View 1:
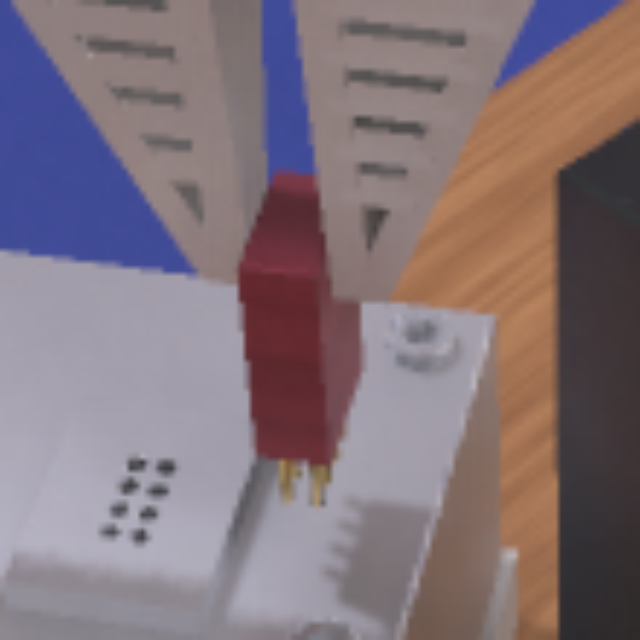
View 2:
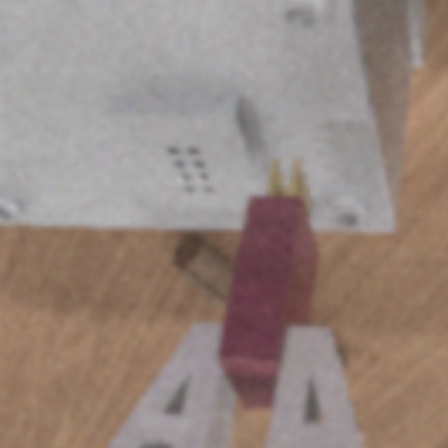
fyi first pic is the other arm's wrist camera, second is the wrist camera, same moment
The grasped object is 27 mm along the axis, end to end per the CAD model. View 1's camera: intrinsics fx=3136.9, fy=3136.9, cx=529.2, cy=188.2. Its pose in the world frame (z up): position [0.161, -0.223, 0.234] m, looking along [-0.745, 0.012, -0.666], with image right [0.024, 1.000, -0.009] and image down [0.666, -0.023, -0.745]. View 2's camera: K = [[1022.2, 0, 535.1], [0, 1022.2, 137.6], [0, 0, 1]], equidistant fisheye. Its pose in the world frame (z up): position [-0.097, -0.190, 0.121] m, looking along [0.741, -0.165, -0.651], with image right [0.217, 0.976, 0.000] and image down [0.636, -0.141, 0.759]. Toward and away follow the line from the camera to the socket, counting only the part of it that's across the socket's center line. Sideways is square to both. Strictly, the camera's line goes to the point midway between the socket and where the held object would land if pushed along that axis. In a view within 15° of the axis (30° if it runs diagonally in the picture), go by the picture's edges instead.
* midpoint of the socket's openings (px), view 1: [138, 499]
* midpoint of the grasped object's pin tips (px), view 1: [314, 466]
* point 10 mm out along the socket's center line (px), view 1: [126, 413]
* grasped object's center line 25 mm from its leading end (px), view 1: [296, 239]
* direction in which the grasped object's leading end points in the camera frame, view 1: [0.01, 0.75, 0.67]
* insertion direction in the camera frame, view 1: [0.01, 0.75, 0.67]
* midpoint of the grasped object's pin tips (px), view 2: [293, 181]
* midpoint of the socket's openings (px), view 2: [191, 171]
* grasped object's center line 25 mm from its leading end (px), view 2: [260, 371]
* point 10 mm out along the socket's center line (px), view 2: [174, 237]
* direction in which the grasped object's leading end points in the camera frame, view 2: [0.00, -0.76, 0.65]
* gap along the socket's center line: 4 mm
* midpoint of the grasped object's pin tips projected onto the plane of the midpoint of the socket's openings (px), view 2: [297, 157]
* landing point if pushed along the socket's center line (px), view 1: [317, 497]
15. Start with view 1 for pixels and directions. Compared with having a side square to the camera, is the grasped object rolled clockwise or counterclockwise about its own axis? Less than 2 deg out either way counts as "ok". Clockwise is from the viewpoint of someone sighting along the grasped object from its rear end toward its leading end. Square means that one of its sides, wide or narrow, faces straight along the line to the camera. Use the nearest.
clockwise
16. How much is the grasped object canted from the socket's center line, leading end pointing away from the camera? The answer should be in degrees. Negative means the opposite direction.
0.0
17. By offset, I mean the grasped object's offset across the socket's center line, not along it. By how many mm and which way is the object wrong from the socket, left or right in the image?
14 mm right
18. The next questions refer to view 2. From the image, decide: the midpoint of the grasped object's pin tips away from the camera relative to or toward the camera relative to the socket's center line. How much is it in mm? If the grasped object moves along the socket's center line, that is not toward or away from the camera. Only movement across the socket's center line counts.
toward, 8 mm
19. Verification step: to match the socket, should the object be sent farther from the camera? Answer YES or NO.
YES
